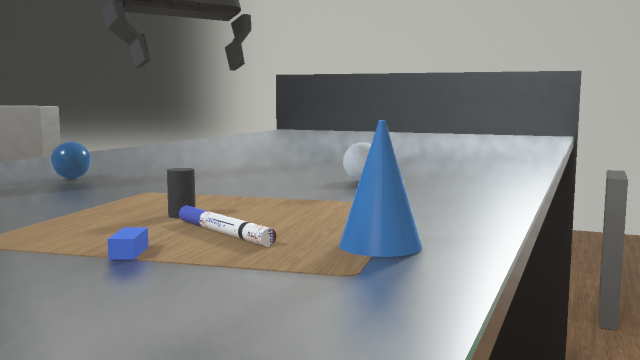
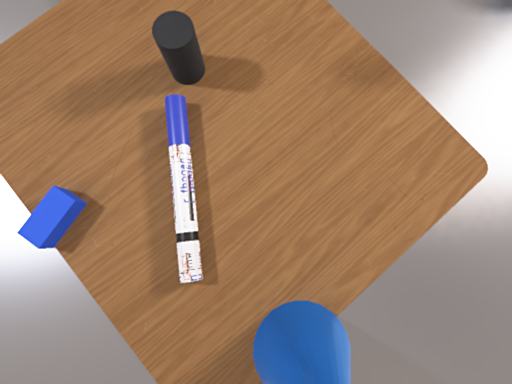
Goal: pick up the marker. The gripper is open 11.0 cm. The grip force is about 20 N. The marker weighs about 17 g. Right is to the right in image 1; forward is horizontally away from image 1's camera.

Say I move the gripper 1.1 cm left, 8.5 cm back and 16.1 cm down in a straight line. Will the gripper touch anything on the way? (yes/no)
yes
